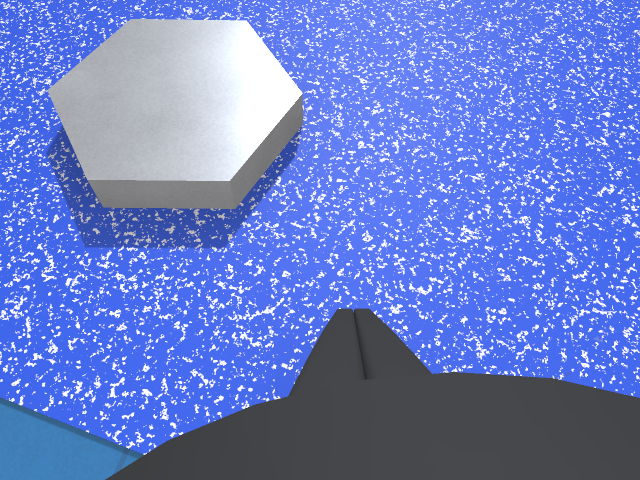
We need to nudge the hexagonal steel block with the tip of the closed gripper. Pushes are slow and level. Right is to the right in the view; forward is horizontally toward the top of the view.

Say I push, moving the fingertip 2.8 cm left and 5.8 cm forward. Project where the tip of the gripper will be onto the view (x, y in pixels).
(247, 136)

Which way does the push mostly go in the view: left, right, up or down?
up

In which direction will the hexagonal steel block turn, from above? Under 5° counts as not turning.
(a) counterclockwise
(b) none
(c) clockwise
a

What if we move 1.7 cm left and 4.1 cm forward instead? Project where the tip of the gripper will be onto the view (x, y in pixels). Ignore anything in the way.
(283, 186)

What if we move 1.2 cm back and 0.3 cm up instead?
(355, 377)
